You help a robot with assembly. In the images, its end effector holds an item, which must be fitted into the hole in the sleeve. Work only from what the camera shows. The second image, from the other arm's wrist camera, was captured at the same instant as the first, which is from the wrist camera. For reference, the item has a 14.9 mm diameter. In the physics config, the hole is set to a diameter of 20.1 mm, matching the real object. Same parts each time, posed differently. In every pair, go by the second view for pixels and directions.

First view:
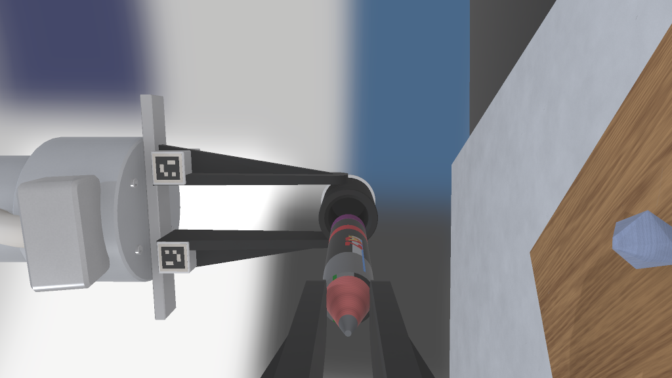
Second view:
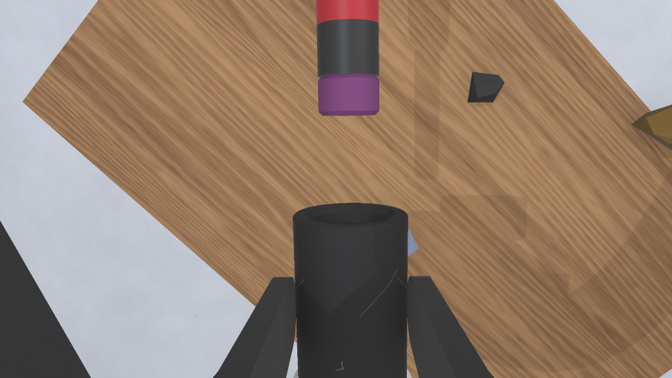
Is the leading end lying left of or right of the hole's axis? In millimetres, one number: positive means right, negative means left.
0

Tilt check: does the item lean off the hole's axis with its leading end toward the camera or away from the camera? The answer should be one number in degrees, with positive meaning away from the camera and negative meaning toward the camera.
0

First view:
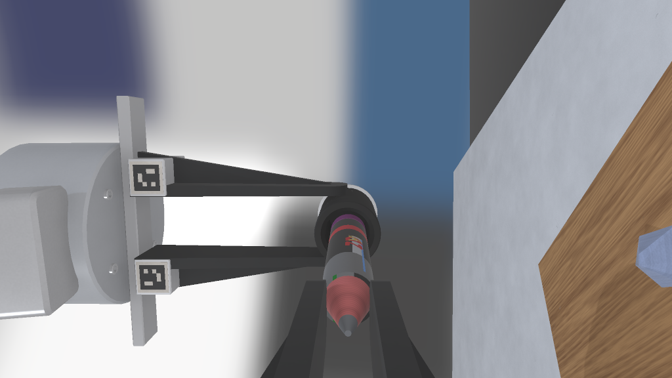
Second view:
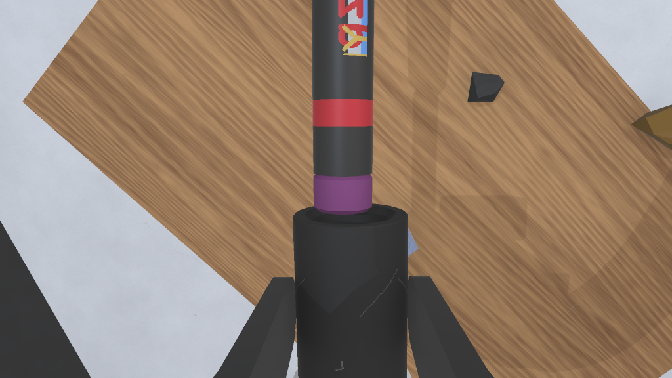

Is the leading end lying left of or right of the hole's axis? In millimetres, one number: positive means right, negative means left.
-2

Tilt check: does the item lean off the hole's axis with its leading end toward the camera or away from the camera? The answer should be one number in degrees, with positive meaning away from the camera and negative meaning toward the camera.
0

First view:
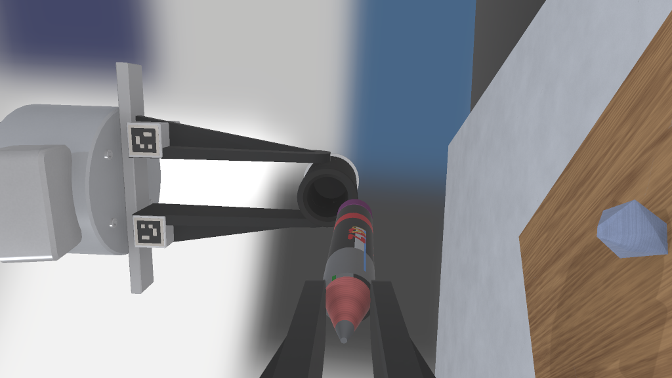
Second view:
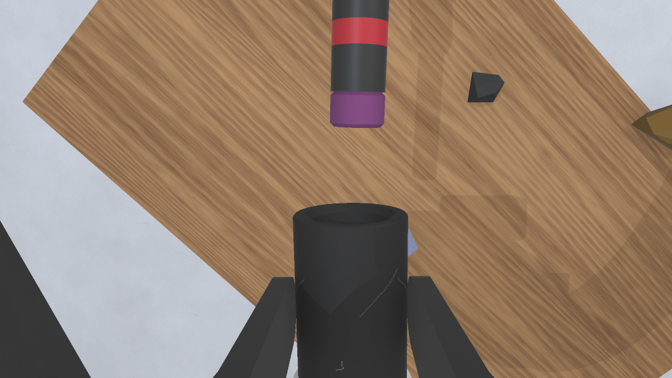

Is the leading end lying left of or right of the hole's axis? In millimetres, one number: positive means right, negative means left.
2

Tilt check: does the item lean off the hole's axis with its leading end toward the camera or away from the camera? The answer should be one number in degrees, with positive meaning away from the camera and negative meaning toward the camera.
2

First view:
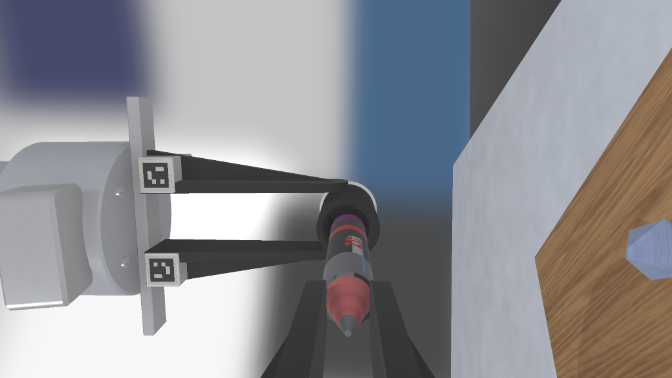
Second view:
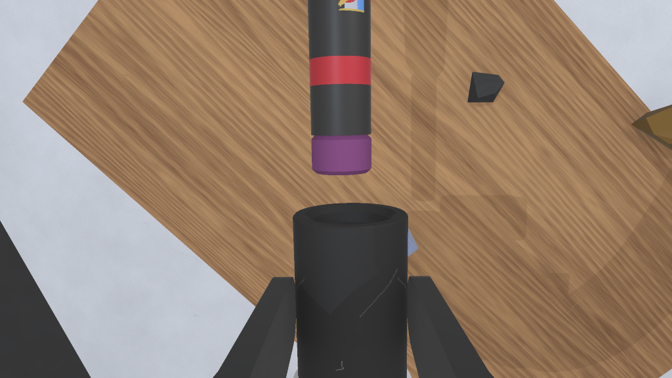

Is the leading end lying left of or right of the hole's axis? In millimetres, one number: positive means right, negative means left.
-2

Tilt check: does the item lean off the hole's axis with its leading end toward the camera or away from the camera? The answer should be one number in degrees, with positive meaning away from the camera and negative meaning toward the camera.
0
